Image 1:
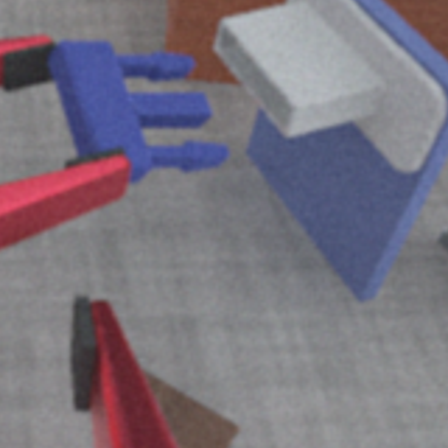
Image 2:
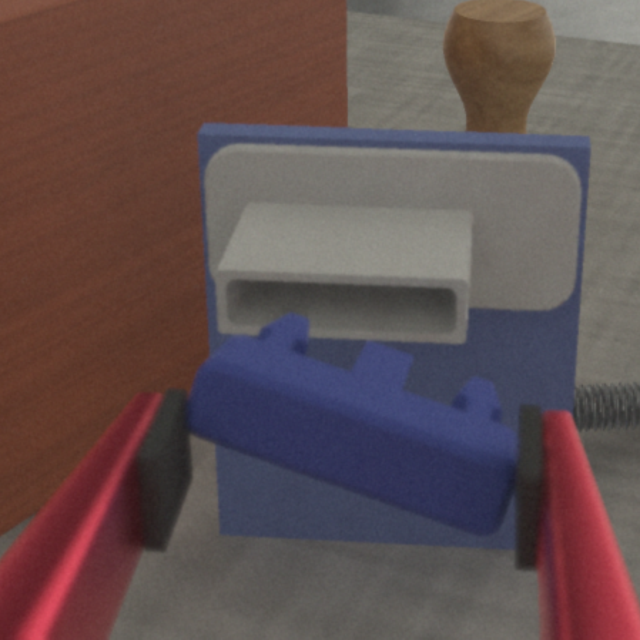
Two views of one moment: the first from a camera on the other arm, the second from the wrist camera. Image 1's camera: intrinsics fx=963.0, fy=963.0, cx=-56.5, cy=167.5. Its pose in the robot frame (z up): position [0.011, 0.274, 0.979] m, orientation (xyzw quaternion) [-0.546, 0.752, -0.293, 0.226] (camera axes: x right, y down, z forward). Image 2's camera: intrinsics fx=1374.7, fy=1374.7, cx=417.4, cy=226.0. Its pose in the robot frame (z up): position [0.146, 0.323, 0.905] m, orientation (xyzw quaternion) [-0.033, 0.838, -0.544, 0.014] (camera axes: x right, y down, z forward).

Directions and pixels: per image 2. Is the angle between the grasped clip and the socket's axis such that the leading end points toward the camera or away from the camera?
away
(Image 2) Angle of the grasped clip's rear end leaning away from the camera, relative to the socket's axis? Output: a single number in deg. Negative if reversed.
-16
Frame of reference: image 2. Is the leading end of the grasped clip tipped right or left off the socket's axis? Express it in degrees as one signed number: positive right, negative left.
4
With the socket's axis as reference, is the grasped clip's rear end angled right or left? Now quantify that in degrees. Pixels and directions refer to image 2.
left, 4°
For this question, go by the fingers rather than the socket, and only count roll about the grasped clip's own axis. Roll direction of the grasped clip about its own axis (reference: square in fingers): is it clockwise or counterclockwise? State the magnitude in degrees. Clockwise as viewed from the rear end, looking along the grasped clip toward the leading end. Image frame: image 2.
clockwise, 17°
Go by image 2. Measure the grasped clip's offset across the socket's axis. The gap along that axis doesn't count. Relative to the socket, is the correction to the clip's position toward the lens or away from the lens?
Away from the lens
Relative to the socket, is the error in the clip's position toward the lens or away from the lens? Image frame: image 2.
Toward the lens
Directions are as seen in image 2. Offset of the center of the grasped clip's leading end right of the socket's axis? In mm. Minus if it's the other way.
7.8
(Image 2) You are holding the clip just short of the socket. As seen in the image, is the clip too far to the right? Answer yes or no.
Yes
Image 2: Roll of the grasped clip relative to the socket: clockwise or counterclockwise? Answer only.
clockwise
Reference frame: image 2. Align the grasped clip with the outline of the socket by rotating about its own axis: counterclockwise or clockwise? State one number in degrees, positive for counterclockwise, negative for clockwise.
17
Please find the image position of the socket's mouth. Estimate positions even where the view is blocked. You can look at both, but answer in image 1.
(252, 76)
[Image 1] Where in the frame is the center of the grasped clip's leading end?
(203, 110)
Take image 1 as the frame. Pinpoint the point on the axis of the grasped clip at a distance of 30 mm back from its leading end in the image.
(100, 110)
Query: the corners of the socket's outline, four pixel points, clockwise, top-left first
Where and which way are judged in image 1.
(222, 25), (292, 108), (284, 130), (217, 48)
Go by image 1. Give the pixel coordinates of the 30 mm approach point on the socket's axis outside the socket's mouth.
(148, 102)
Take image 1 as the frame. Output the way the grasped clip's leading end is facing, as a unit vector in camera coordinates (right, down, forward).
[0.92, -0.02, 0.38]
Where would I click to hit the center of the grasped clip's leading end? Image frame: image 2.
(383, 368)
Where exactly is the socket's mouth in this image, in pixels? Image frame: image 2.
(341, 306)
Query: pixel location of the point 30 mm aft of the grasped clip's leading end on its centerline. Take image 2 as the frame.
(356, 430)
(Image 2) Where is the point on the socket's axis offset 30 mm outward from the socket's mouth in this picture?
(314, 413)
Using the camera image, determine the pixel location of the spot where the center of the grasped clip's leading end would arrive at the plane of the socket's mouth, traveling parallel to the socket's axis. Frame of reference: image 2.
(395, 305)
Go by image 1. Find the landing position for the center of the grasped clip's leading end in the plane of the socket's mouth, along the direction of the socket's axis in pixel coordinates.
(269, 94)
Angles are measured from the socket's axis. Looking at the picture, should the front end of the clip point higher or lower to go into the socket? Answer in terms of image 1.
higher
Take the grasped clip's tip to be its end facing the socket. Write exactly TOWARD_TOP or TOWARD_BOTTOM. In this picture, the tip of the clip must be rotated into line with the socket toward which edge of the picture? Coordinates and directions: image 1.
TOWARD_TOP
